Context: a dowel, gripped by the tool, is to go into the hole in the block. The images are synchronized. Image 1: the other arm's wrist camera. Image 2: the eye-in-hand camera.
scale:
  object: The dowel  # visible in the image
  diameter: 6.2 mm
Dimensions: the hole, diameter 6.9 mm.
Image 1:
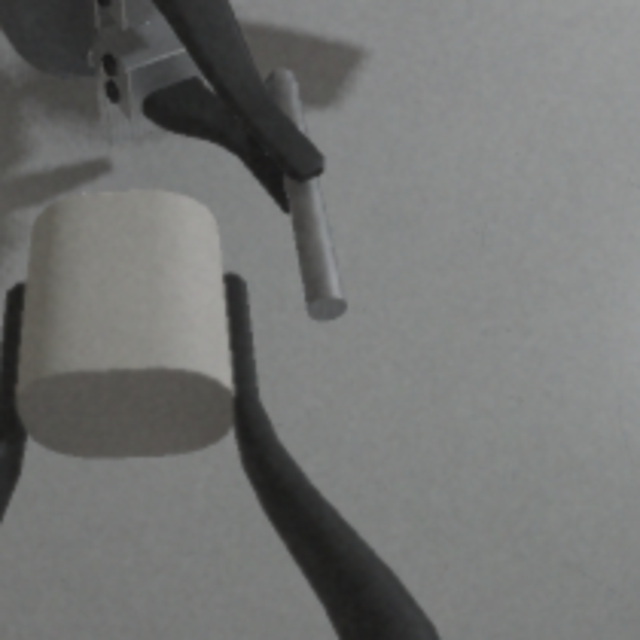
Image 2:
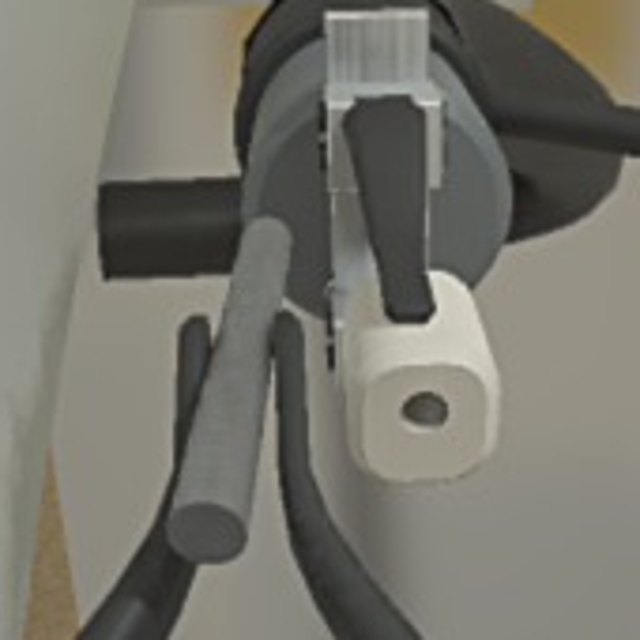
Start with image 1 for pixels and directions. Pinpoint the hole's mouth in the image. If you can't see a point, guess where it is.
(141, 237)

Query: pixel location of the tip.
(327, 309)

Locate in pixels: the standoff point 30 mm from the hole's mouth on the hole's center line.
(140, 90)

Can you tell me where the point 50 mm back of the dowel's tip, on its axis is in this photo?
(286, 106)

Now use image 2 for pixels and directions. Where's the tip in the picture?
(266, 240)

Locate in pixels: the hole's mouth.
(424, 412)

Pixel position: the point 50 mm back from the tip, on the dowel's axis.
(219, 471)

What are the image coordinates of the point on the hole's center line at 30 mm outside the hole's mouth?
(450, 550)

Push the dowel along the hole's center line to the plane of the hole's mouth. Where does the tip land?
(267, 237)

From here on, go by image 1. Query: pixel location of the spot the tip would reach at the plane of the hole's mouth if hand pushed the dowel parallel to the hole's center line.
(328, 314)

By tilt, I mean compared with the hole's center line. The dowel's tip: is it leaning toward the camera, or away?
toward

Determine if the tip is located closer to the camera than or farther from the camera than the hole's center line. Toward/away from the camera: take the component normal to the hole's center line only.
Farther

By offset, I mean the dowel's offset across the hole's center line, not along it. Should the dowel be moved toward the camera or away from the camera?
toward the camera

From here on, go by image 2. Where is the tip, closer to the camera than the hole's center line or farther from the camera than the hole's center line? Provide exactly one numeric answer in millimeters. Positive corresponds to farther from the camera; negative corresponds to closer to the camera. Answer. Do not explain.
-28.2

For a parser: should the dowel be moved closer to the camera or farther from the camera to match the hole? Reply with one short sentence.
It should be moved farther from the camera.

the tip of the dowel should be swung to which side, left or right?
left

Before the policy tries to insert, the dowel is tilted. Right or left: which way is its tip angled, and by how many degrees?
Right, 2.3 degrees
